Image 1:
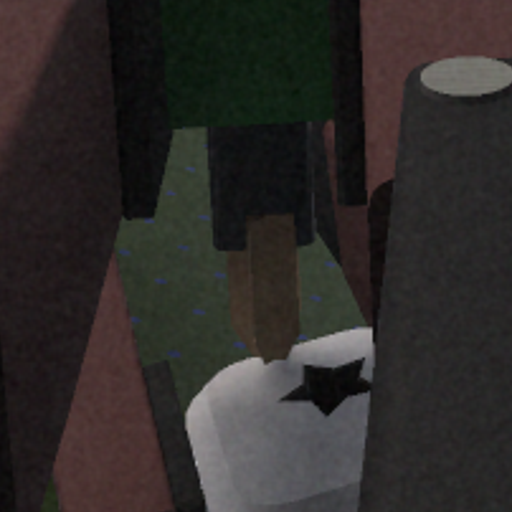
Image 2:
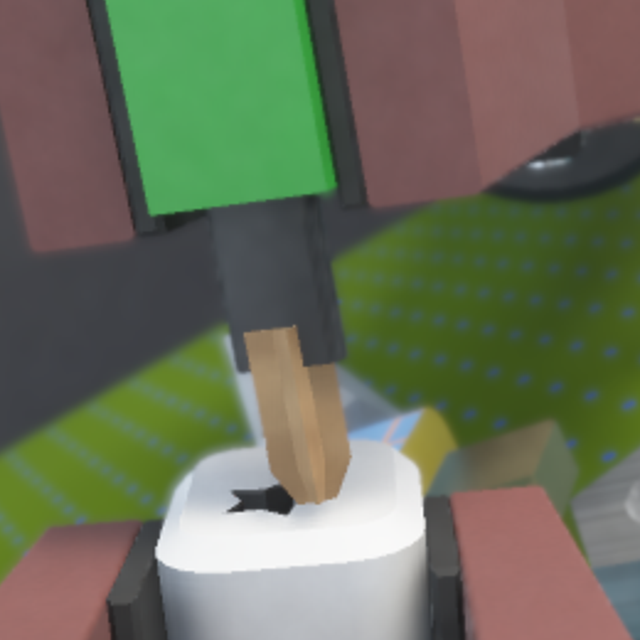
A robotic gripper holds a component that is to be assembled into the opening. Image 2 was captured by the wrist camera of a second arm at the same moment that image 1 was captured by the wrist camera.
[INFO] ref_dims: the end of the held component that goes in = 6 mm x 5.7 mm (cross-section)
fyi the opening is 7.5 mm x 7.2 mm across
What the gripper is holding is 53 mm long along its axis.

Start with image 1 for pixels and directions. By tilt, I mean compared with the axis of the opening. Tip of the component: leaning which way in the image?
Left
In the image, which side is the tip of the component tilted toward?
Left
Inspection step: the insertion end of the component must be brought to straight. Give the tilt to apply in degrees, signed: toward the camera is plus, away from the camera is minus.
2.9°
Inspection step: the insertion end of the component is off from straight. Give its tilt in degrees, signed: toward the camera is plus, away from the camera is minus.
-2.9°
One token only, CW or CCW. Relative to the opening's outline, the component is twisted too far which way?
CW
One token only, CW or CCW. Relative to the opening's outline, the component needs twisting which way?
CCW
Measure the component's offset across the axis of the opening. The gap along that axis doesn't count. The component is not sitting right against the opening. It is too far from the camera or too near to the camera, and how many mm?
Too far from the camera, by 4 mm.
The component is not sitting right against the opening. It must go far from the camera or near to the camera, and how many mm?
Near to the camera, by 4 mm.
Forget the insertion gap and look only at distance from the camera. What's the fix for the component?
Move it toward the camera.
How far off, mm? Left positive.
4 mm
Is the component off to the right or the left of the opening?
It's off to the left.
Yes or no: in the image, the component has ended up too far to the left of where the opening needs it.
Yes
